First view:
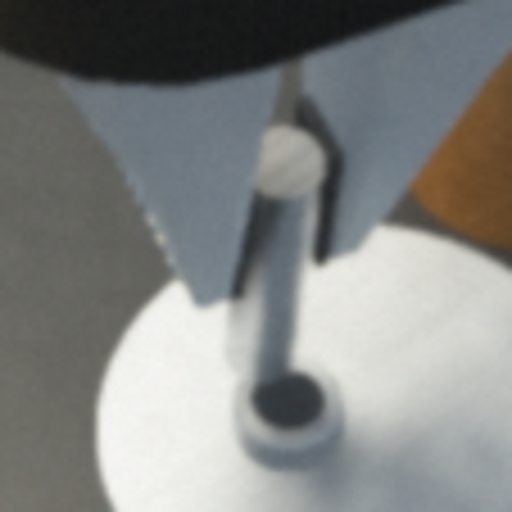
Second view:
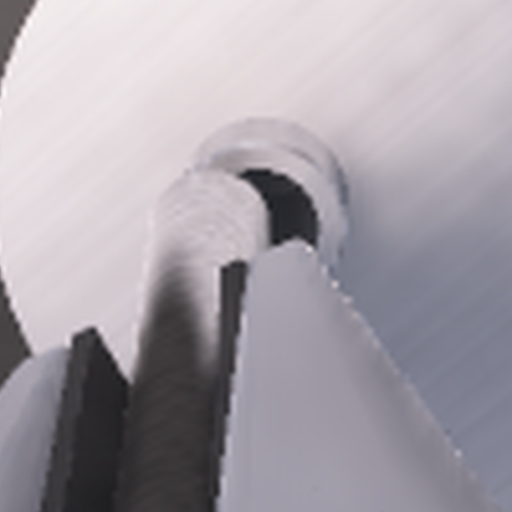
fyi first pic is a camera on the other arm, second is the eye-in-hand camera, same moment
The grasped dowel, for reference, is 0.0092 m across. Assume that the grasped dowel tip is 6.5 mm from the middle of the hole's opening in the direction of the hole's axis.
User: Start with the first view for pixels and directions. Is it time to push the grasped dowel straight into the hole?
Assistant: Not yet. Swing the grasped dowel's rear end 3 deg to the left and 6 deg further from the camera, pivoting on its tip. Move the grasped dowel 3.5 mm to the right and 2.6 mm nearer to the camera. Then push it straight in.

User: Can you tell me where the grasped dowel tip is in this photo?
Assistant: [260, 350]

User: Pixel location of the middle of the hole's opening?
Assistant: [288, 399]

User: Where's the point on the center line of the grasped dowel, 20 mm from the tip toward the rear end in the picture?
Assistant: [270, 264]

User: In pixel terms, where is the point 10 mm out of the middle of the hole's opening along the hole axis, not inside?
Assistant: [289, 351]

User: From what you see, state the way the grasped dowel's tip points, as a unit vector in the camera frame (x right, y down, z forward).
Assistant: [-0.12, 0.44, 0.89]

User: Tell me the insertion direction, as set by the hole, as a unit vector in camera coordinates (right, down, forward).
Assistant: [-0.06, 0.53, 0.84]

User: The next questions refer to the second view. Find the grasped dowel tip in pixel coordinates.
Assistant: [209, 225]

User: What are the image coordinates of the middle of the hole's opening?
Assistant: [260, 225]

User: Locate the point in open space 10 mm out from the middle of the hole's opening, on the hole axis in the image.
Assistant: [253, 278]

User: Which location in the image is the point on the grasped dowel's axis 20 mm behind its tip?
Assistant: [201, 375]

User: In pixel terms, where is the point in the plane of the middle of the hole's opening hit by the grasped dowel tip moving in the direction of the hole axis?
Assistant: [216, 193]

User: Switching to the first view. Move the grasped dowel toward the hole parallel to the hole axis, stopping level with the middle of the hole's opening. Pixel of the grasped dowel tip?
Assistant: [259, 381]
